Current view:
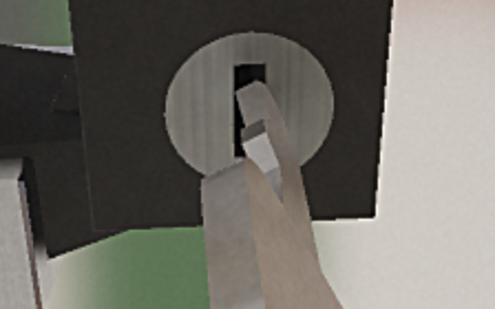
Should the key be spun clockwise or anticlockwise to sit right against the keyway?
clockwise

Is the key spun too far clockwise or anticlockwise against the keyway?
anticlockwise

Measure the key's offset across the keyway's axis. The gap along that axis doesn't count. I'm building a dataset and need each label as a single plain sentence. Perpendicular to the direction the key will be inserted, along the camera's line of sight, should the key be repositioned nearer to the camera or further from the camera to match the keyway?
It should be repositioned further from the camera.

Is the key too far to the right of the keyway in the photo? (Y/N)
Y

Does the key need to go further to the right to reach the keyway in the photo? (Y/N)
N

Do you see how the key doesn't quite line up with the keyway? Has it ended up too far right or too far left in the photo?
It's ended up too far right.
